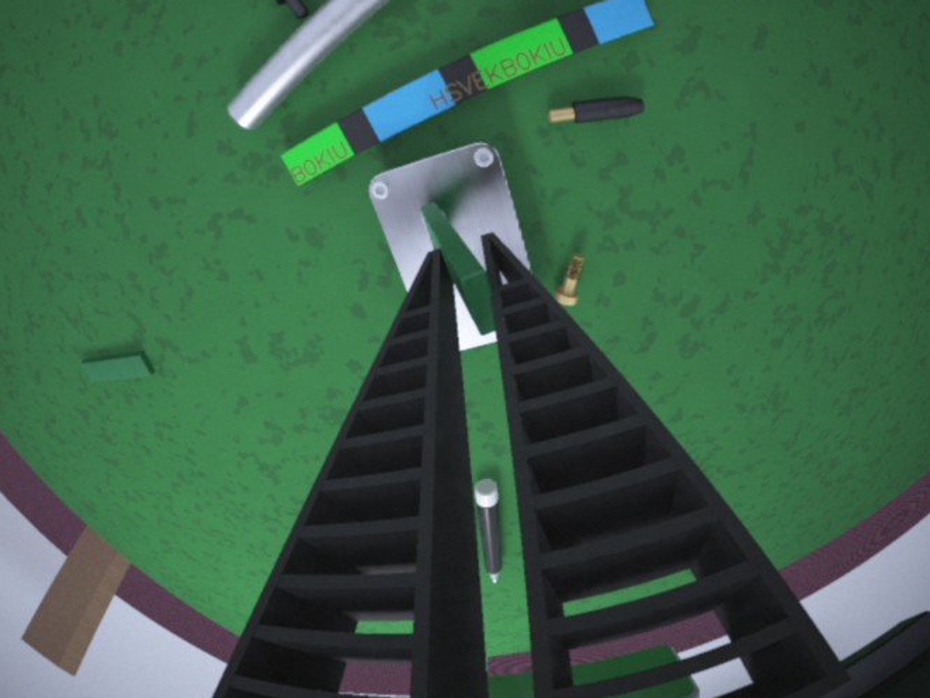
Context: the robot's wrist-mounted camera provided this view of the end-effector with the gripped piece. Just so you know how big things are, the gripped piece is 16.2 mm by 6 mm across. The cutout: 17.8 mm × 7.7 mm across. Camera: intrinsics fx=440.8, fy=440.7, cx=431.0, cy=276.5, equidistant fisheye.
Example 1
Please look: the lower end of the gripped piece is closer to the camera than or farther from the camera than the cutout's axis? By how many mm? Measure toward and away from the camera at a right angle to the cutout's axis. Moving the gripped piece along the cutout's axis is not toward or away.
closer, 4.8 mm

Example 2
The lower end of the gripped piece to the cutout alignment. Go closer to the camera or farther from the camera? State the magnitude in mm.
farther, 4.8 mm

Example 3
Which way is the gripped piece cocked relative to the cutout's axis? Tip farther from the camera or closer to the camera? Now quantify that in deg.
farther, 5°

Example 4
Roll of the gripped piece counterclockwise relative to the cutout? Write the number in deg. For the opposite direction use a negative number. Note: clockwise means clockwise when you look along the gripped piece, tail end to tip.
1

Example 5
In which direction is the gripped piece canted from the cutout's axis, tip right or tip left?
left

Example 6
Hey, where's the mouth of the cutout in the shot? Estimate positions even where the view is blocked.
(439, 233)

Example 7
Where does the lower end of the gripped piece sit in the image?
(434, 223)

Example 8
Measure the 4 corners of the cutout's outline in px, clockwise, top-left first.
(422, 214), (441, 209), (455, 250), (436, 256)

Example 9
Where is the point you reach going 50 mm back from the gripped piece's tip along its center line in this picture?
(463, 271)

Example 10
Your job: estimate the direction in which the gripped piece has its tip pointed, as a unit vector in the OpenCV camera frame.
[-0.15, -0.37, 0.92]

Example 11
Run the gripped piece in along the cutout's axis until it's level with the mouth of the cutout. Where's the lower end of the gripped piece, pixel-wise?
(434, 220)
